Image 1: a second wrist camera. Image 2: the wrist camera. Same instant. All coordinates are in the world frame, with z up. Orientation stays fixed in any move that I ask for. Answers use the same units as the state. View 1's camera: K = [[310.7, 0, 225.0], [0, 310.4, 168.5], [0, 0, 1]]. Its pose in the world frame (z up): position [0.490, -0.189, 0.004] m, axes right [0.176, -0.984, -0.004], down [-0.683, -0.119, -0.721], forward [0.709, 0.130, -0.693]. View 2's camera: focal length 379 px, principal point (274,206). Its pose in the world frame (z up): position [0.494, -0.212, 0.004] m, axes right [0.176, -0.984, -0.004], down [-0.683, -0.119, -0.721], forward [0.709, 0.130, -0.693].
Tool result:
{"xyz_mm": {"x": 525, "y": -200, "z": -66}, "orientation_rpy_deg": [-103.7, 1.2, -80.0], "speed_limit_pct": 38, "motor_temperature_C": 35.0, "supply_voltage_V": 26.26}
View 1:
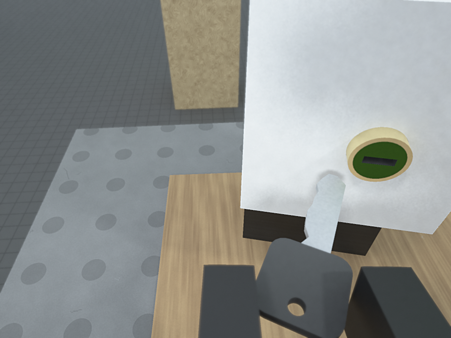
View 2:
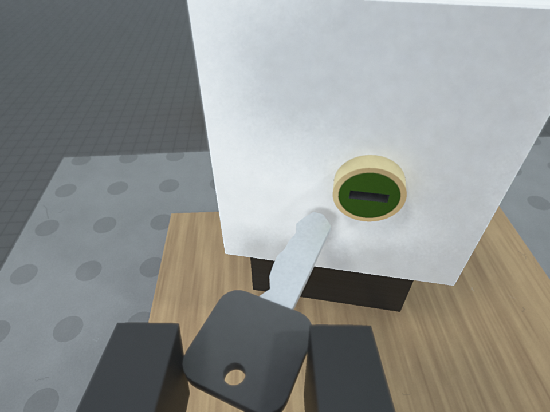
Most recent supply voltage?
26.26 V

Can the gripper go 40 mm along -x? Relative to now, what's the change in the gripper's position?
{"x": -40, "y": 0, "z": 0}
